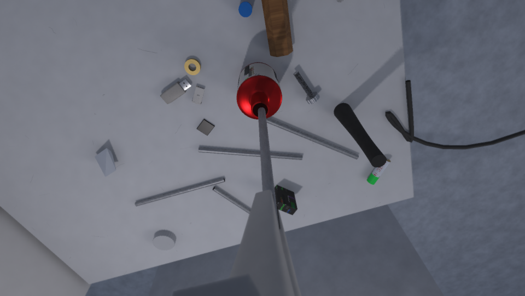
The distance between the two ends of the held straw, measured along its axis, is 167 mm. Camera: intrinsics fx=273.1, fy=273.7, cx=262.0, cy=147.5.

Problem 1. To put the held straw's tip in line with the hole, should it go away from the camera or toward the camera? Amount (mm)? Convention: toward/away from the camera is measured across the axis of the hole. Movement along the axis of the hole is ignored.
Away, 1.0 mm
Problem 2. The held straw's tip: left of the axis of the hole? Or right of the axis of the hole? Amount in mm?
Right, 1.4 mm
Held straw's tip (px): [261, 110]
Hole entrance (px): [260, 110]
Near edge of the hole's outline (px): [259, 103]
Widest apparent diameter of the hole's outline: 15 px
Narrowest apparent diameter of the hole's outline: 14 px
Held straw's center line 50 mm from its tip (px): [263, 132]
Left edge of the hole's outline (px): [252, 110]
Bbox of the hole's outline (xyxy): [252, 102, 267, 117]
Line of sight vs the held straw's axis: 23 deg
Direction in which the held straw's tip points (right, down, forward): [-0.04, -0.51, 0.86]
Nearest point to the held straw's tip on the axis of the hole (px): [260, 111]
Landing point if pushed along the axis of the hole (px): [261, 109]
